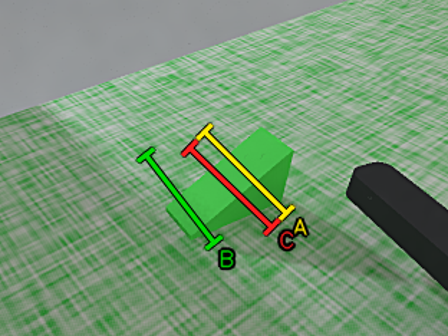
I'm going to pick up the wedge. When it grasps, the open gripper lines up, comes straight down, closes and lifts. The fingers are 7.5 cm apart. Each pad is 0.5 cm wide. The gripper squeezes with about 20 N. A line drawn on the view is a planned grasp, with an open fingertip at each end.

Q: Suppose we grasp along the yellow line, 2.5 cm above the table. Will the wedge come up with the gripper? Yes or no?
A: No
